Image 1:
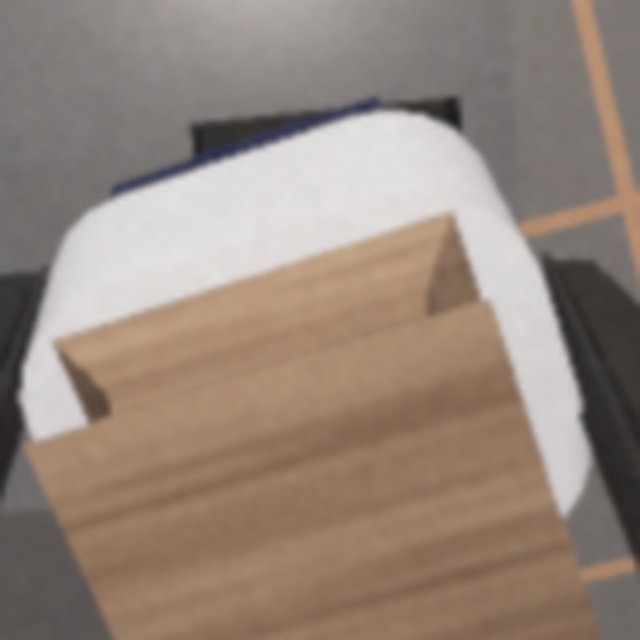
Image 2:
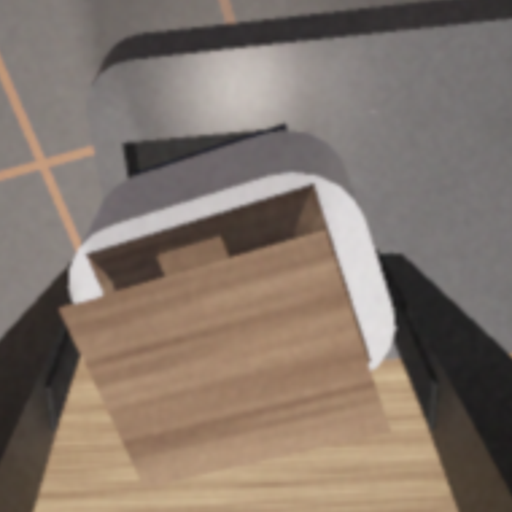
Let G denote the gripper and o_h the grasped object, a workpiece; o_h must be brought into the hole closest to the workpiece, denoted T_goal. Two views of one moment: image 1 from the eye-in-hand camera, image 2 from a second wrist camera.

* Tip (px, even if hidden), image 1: (287, 256)
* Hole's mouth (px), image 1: (334, 238)
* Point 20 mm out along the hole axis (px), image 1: (345, 298)
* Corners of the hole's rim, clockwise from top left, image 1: (189, 122), (460, 96), (476, 351), (217, 372)
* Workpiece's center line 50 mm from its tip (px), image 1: (317, 539)
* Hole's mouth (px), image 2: (206, 204)
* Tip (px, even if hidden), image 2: (234, 215)
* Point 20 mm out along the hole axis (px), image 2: (203, 260)
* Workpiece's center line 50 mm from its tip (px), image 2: (226, 368)
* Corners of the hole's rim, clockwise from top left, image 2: (121, 142), (277, 127), (286, 262), (143, 272)
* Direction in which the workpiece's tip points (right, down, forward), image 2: [0.11, -0.38, 0.92]
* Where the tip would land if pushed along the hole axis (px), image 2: (234, 202)
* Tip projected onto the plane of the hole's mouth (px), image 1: (286, 242)
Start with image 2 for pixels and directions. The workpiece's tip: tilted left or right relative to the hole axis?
Right
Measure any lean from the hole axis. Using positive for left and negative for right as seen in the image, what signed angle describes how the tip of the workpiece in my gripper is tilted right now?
-2°
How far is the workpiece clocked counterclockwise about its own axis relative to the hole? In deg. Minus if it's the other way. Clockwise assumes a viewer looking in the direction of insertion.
14
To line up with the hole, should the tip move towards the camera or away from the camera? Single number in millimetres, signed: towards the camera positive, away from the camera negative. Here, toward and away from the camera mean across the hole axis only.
-0.6
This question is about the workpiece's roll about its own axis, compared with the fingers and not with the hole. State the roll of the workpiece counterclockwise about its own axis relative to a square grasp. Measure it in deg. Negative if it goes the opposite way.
17
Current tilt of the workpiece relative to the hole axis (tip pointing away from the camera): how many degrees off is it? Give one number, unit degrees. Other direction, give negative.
7
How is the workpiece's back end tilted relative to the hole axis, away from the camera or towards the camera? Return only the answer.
Towards
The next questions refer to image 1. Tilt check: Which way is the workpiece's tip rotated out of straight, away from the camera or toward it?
The tip is rotated 7° toward the camera.
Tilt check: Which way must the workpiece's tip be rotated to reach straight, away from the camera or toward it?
The tip must be rotated 7° away from the camera.
